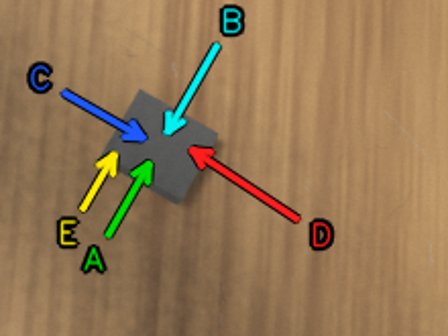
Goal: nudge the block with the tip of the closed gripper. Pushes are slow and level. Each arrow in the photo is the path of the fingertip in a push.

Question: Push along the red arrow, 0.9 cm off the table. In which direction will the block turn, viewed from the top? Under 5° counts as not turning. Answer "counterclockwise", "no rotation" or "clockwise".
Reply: counterclockwise
